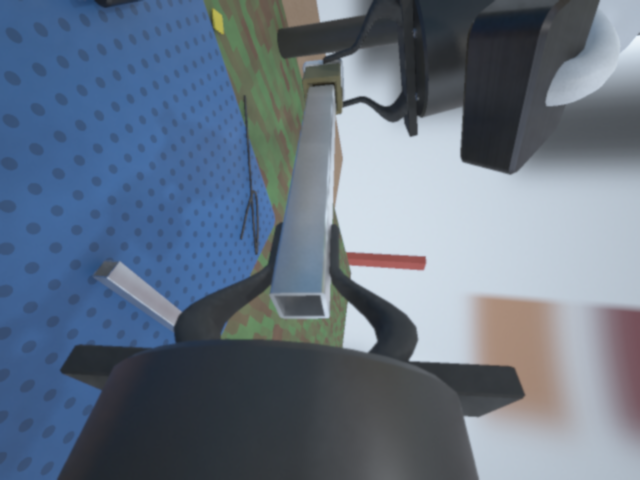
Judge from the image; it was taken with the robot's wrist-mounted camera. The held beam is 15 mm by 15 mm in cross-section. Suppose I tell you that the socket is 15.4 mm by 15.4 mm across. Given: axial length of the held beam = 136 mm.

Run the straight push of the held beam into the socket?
Yes. It's lined up and straight, so guide it straight in.
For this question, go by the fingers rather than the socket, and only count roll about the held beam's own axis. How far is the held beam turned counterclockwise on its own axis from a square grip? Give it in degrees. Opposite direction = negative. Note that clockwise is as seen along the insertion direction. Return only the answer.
6.1
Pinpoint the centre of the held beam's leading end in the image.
(322, 99)
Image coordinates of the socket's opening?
(322, 97)
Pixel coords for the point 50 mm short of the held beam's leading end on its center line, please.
(317, 143)
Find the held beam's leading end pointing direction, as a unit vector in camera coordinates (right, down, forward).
[0.05, -0.76, 0.65]
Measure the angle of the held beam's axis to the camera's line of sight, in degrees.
22.7 deg
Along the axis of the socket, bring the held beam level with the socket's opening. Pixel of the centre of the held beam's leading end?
(322, 97)
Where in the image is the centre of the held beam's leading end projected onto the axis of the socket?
(322, 99)
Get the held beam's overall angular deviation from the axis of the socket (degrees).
0.3 deg
